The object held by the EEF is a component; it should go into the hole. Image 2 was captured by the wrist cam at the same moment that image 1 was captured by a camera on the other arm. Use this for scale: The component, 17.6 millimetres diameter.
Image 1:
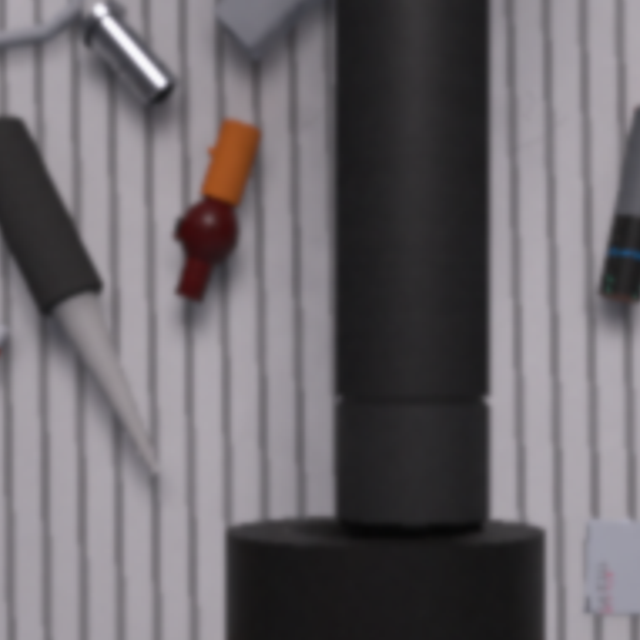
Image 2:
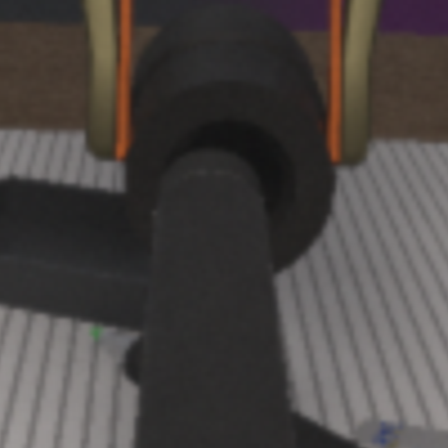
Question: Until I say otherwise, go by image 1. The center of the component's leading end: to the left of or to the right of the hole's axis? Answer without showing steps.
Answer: right
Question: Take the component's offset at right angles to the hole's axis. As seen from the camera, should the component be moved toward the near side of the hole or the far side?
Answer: near
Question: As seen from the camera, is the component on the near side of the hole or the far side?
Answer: far
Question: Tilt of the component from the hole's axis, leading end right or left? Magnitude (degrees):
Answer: 0°
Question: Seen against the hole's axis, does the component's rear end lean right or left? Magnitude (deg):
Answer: 0°
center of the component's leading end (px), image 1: (412, 525)
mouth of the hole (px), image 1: (385, 528)
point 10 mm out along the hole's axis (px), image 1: (385, 438)
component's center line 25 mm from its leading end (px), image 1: (412, 304)
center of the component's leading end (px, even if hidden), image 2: (209, 198)
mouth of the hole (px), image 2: (229, 185)
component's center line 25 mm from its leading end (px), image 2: (210, 245)
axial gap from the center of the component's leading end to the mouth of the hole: 0.000 m
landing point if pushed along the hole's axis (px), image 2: (209, 198)
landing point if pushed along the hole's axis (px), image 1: (412, 526)
